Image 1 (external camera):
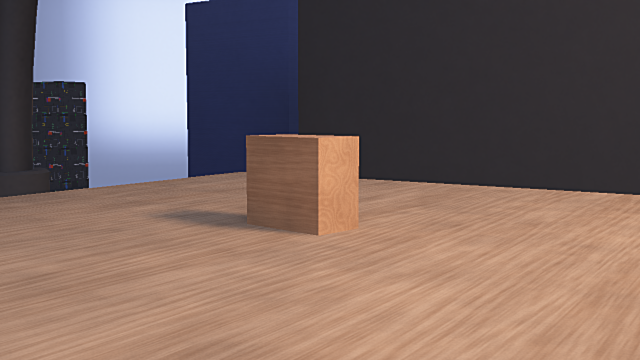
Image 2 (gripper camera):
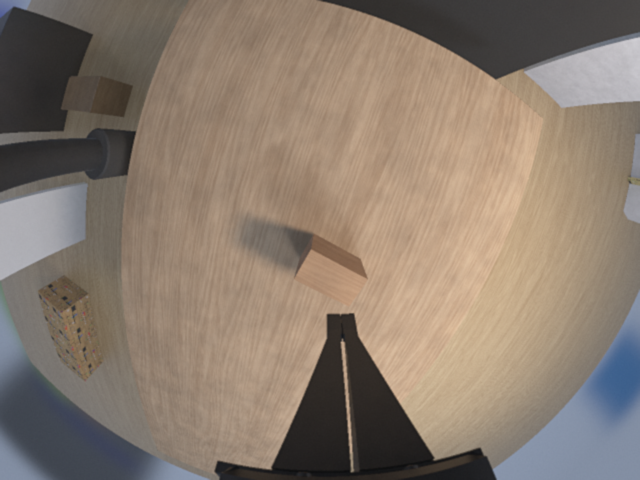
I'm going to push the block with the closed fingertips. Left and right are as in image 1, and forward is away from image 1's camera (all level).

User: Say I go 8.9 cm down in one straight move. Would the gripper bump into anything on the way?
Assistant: No
